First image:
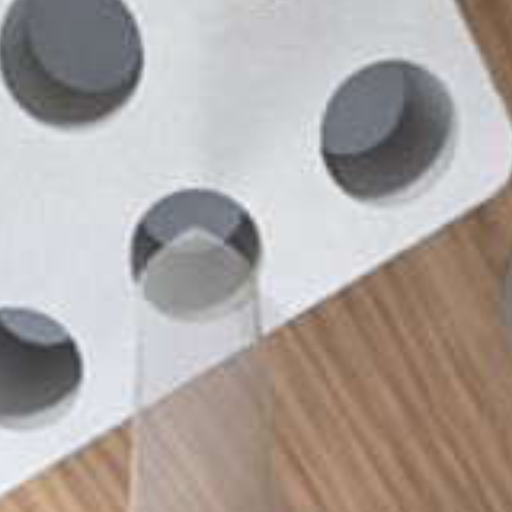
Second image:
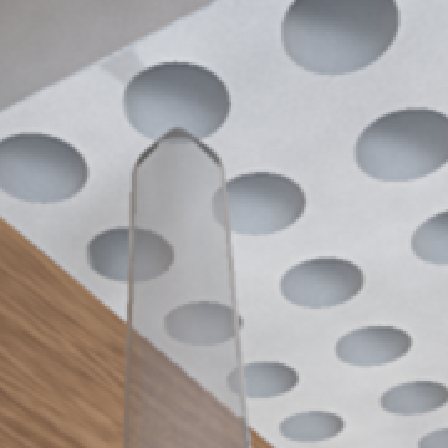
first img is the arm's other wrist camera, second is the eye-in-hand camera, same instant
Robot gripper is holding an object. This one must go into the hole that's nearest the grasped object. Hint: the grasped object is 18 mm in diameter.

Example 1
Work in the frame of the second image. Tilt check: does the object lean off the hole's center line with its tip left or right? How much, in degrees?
1 deg left

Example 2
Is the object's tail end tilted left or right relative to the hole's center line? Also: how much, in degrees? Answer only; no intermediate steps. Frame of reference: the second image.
1 deg right

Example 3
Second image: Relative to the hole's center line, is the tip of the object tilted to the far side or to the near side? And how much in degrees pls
16 deg to the far side

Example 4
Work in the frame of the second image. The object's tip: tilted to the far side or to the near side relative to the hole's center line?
Far side

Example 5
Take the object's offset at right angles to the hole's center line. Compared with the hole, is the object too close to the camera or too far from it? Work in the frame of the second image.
Too far

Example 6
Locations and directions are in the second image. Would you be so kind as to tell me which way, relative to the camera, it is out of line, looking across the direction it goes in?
Away from the camera

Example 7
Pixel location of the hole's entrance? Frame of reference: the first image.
[196, 257]

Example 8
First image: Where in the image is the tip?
[196, 239]

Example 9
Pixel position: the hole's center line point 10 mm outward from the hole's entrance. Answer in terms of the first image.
[198, 273]

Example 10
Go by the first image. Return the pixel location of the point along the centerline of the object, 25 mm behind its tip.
[198, 327]

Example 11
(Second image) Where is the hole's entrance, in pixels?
[176, 105]

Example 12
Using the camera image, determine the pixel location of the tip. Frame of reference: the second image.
[177, 137]

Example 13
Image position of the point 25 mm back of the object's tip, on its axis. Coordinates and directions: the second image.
[179, 206]

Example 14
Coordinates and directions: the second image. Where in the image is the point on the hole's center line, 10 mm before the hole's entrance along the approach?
[176, 142]

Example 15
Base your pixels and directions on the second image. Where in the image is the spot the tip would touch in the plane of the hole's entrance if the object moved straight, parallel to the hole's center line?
[177, 120]

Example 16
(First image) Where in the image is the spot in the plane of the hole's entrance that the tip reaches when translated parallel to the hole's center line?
[195, 232]
